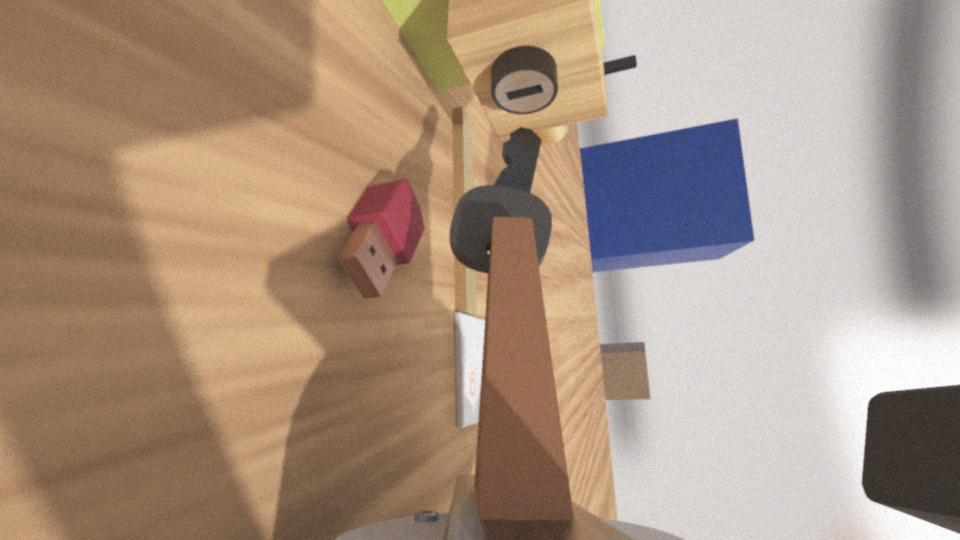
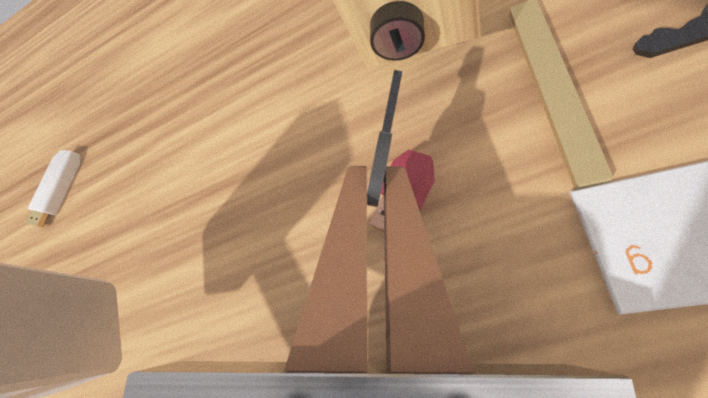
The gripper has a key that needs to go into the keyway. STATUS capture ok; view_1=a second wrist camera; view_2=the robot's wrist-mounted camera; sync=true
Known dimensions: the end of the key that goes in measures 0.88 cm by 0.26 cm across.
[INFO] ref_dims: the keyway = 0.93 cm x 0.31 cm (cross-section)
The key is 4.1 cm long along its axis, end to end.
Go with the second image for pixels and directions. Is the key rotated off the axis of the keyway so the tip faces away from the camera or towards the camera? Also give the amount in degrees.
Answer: Towards, 11°

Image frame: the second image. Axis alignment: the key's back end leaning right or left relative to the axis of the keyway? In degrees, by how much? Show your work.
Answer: Tip at x=397, y=72
30 mm back along its center line: x=378, y=168
If it were straight, that would be at x=401, y=162
The difference has a component of 23.5 px left
At about 3.59 px/mm, that's 23.5 / 3.59 = 6.5 mm
Its back end leans asin(6.5 / 30) = 13° that way, so its tip points right
=> Left, 13°

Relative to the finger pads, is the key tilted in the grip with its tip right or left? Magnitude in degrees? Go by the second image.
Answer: Right, 11°

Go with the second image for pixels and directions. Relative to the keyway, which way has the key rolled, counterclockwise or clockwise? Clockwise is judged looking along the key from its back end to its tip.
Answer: Clockwise

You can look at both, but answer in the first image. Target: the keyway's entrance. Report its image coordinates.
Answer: x=524, y=92

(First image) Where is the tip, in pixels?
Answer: x=525, y=131

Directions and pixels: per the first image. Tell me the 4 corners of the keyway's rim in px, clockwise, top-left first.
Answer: x=505, y=92, x=540, y=83, x=543, y=92, x=508, y=100

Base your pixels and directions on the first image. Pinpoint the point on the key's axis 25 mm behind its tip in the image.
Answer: x=506, y=209

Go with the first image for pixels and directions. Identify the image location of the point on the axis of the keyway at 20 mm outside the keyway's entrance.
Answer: x=526, y=159

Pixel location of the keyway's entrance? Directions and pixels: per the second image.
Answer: x=397, y=40

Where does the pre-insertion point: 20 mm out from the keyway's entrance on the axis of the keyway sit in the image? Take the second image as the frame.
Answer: x=399, y=93

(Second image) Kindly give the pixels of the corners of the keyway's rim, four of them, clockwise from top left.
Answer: x=388, y=30, x=398, y=27, x=405, y=50, x=396, y=52

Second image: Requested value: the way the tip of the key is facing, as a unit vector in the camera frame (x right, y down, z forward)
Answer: [0.20, -0.97, 0.13]

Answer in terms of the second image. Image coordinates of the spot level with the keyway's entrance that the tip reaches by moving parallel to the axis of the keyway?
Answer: x=396, y=40

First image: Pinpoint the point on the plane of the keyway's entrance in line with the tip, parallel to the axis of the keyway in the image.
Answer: x=524, y=91

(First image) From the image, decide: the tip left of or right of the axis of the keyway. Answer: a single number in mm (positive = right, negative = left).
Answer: 0.0
